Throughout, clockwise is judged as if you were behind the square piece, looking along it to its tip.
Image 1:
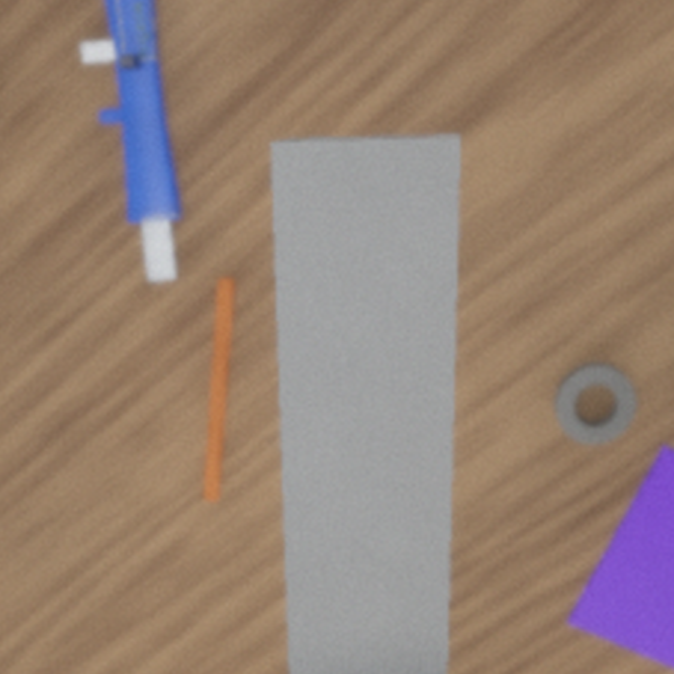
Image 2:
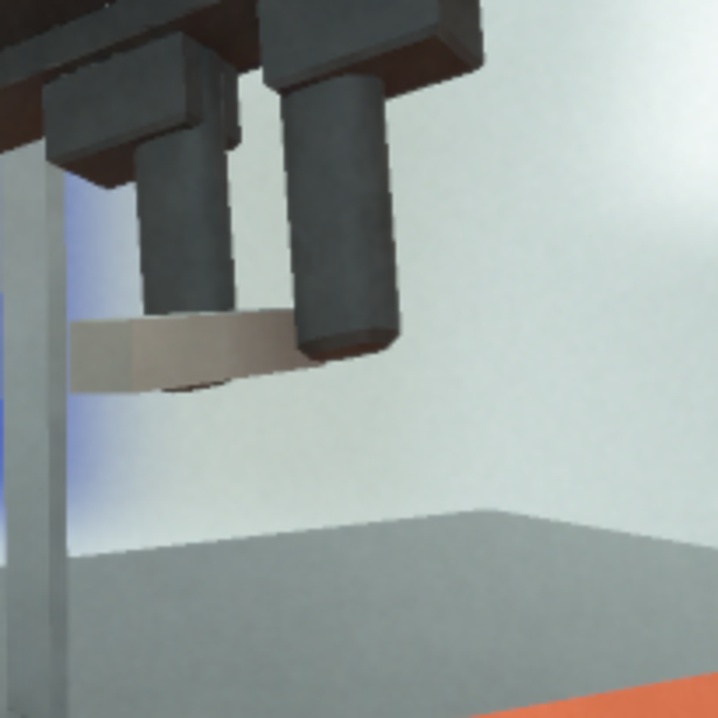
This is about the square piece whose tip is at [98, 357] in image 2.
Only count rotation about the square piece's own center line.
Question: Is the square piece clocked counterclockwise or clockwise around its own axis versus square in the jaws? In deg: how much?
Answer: Counterclockwise, 12 degrees
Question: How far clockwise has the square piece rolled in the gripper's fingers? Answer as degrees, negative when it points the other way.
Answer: -12
